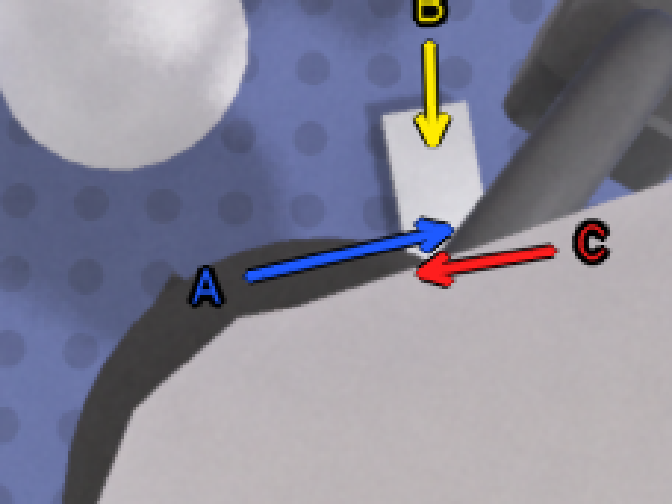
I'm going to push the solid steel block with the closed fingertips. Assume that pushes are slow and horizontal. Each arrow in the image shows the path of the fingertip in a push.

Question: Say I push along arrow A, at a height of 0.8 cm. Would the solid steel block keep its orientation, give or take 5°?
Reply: No
